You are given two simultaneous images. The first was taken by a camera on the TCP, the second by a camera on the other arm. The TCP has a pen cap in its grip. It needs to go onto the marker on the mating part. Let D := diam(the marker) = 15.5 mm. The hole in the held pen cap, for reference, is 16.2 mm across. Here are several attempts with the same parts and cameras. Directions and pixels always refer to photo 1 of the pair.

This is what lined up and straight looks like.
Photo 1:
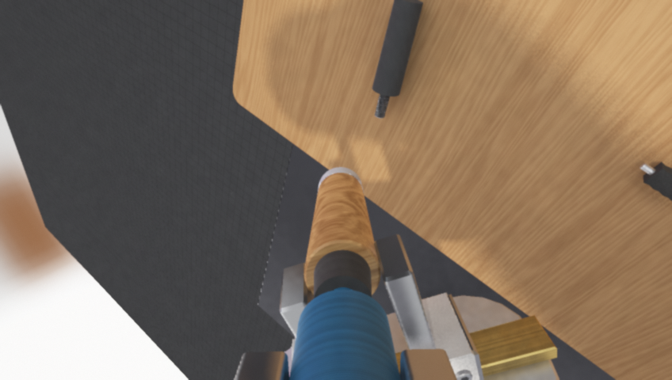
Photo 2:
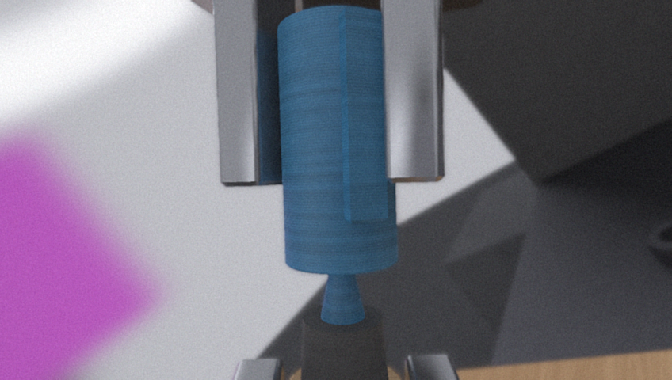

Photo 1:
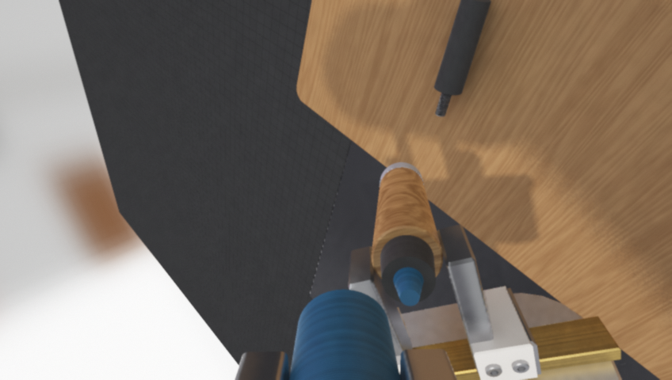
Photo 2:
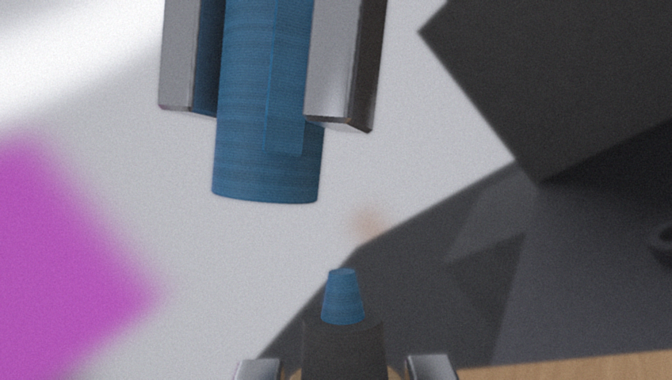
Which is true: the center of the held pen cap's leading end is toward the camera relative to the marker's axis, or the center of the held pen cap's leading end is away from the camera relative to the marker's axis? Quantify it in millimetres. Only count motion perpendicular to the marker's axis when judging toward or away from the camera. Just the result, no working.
away, 0.5 mm
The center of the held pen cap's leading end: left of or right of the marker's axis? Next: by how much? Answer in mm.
left, 14.3 mm
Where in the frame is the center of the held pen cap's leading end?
[343, 328]
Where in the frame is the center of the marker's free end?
[409, 297]
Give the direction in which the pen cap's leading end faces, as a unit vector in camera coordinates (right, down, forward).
[0.01, -0.29, 0.96]
